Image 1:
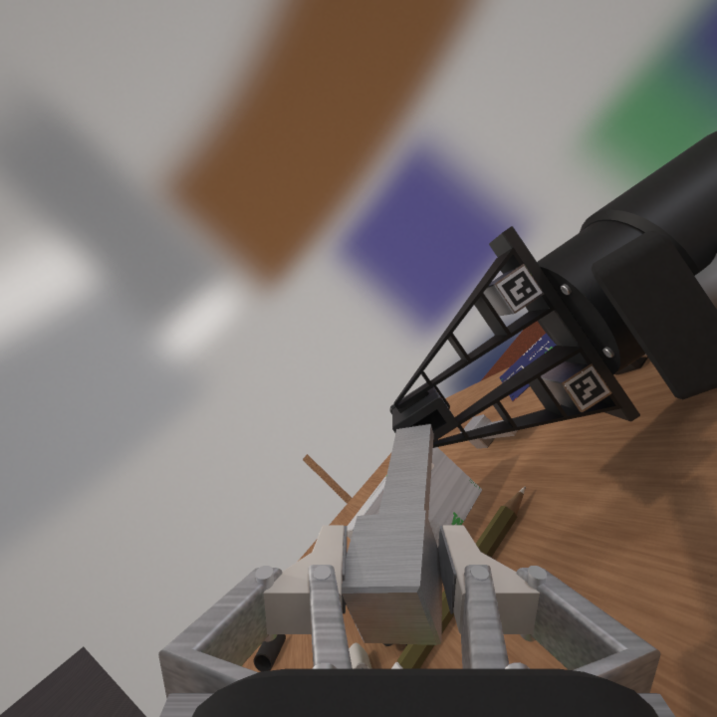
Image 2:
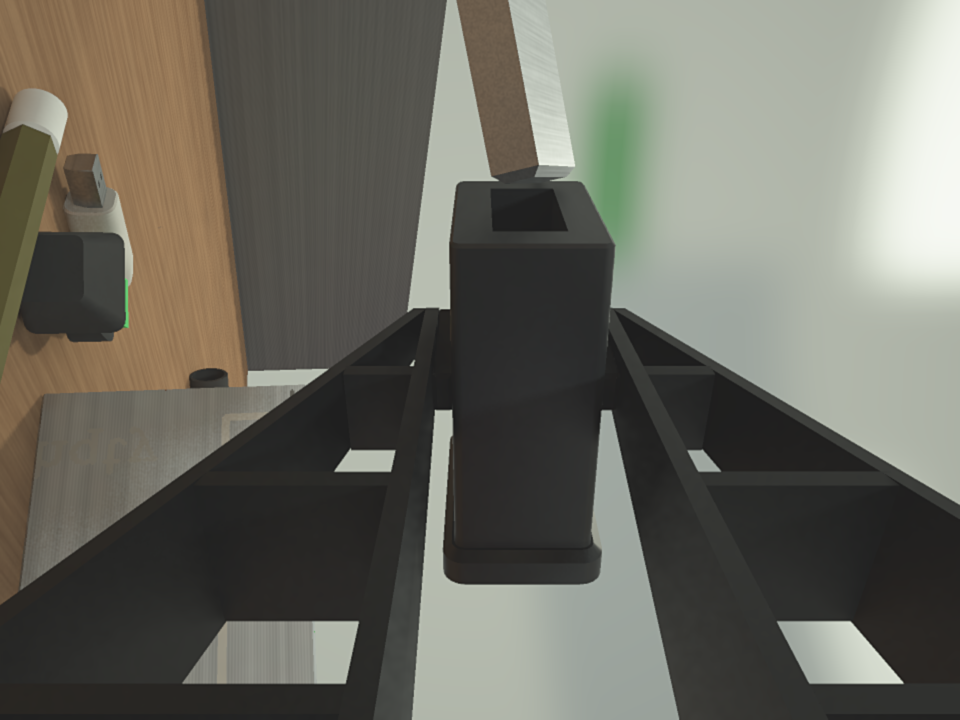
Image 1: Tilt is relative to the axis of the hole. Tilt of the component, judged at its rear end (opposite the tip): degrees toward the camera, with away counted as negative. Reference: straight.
-17°

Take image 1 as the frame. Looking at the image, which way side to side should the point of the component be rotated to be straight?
Left

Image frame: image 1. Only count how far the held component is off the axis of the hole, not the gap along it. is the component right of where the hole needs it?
no

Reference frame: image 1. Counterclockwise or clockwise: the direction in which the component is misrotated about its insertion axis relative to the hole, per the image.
clockwise

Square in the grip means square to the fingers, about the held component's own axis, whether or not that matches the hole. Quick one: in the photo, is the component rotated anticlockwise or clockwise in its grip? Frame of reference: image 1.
It's rotated anticlockwise in its grip.

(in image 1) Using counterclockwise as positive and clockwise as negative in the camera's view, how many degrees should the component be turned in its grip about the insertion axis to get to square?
-18°
